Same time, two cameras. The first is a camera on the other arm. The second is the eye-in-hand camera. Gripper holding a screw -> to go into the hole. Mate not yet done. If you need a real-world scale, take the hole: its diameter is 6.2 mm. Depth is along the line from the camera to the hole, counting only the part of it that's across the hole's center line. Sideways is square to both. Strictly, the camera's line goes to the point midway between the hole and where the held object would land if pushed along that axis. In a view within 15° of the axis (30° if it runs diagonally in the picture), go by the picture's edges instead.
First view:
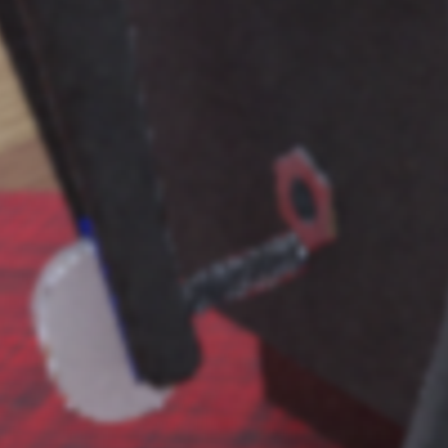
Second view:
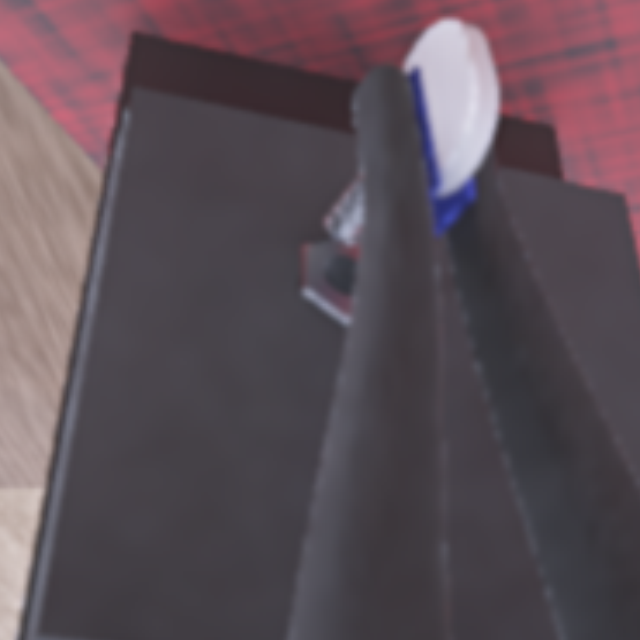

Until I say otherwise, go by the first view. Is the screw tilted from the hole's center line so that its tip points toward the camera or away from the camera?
toward
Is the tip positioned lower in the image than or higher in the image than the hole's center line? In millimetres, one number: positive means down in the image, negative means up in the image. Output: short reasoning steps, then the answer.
Tip at [298, 251], hole at [302, 200]
Gap along the axis ≈ 2.0 mm
Pushed straight in, it lands at [312, 246]
Its miss has a component of 46.9 px down in the image
Scale that way ≈ 8.49 px/mm
Offset = 46.9 / 8.49 = 5.5 mm
Answer: 5.5
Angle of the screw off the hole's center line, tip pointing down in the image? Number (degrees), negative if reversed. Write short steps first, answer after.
Tip at [298, 251]
30 mm back along its center line: [58, 352]
If it were straight, that would be at [67, 332]
The difference has a component of 17.1 px down in the image
At about 9.05 px/mm, that's 17.1 / 9.05 = 1.9 mm
Its rear end leans asin(1.9 / 30) = 4° that way, so its tip points up in the image
Answer: -4
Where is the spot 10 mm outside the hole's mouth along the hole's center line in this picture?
[229, 225]
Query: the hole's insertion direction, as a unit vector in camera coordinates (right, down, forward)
[0.78, -0.26, 0.57]
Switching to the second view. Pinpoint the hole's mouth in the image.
[346, 275]
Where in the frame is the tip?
[342, 228]
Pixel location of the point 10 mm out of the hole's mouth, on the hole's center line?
[374, 234]
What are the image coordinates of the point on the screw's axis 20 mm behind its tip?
[424, 125]
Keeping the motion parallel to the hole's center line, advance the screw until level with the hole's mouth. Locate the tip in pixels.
[337, 236]
